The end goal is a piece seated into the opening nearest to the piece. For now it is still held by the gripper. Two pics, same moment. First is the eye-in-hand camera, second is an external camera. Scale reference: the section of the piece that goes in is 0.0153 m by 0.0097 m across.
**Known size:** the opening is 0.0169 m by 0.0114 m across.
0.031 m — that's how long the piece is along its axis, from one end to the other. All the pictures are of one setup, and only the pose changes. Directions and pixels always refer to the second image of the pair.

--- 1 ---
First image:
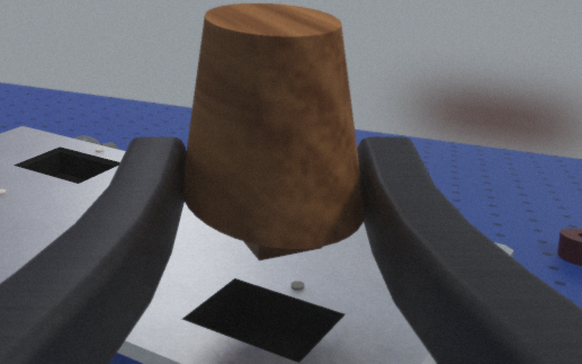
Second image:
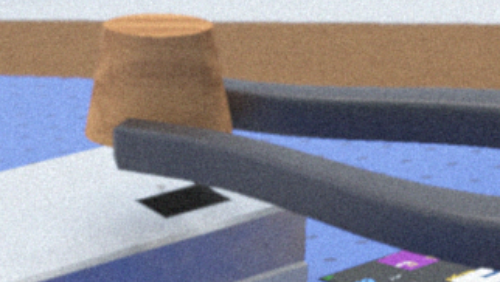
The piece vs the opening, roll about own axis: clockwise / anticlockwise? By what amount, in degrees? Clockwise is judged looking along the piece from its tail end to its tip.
35.6 degrees clockwise
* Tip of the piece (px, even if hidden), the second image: [158, 156]

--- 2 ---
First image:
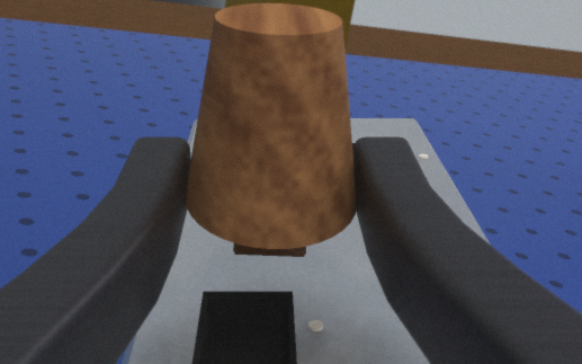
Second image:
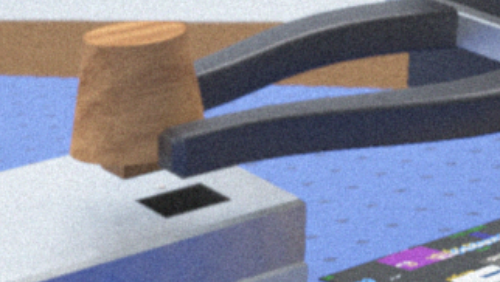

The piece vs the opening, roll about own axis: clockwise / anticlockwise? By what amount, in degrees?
0.0 degrees
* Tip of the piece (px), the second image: [140, 167]

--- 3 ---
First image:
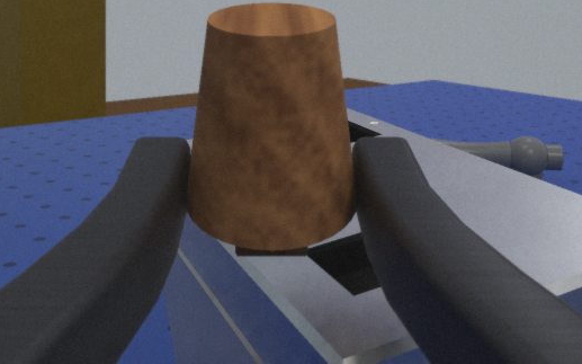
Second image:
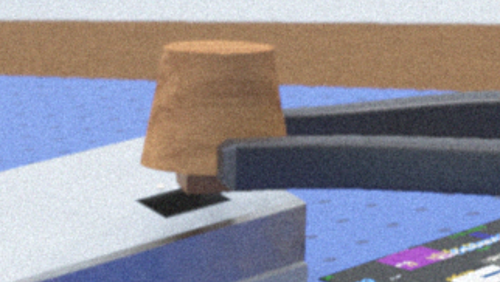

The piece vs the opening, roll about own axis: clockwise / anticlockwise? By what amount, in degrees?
20.8 degrees clockwise
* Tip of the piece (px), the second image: [214, 188]
